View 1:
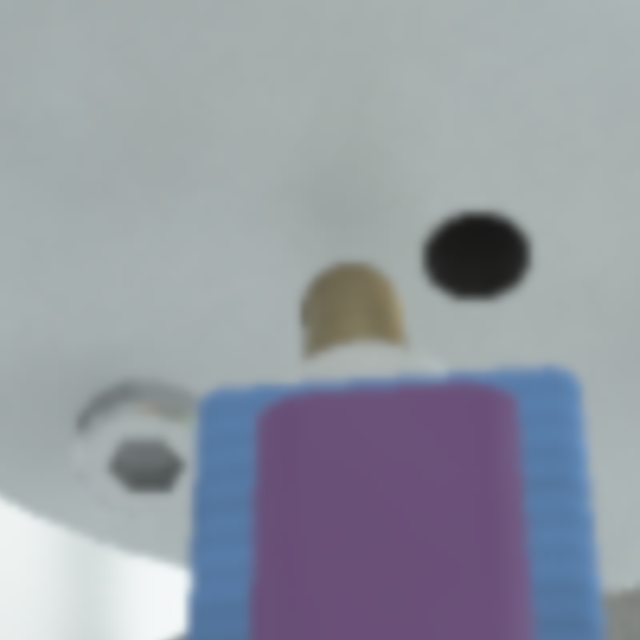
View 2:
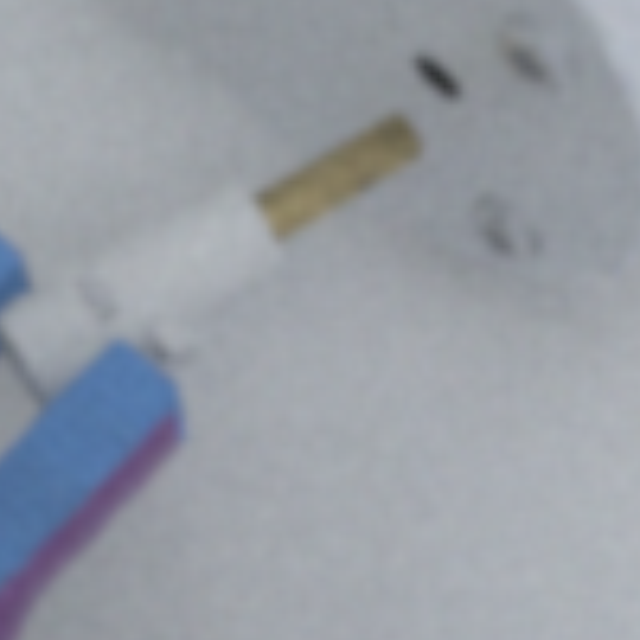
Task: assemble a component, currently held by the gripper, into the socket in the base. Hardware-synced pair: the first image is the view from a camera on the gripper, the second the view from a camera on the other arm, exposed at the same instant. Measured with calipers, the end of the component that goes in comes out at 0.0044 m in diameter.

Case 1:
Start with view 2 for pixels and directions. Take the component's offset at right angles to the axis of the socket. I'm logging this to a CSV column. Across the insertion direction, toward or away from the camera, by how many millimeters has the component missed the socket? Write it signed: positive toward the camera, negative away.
-5.5
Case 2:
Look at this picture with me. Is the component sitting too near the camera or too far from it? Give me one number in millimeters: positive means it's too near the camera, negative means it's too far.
-5.5 mm
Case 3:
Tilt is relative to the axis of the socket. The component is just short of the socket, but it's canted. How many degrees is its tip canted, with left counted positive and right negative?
-15°
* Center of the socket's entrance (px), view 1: (476, 257)
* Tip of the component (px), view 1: (350, 306)
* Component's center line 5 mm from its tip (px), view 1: (356, 350)
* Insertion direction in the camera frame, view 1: [0.01, -0.68, 0.73]
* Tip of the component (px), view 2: (408, 134)
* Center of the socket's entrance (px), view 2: (437, 77)
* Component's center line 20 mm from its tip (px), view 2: (204, 256)
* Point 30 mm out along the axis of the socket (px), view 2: (187, 344)
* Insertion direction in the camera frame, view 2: [0.65, -0.65, 0.39]
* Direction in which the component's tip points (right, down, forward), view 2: [0.82, -0.45, 0.34]
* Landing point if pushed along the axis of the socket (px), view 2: (433, 107)
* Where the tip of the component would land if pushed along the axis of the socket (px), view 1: (350, 262)
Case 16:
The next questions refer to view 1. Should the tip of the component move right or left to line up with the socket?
Right
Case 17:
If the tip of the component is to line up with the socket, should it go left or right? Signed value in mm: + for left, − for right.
-5.6
